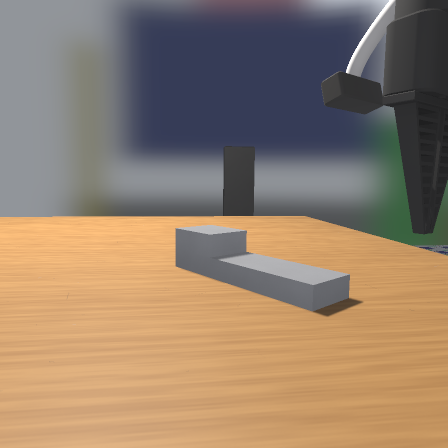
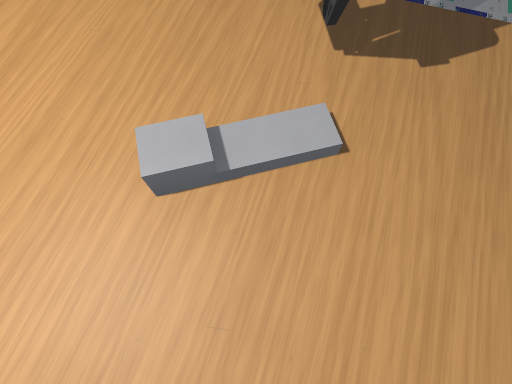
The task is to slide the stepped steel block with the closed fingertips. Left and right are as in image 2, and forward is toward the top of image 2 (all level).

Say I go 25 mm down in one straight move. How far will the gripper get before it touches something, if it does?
All the way
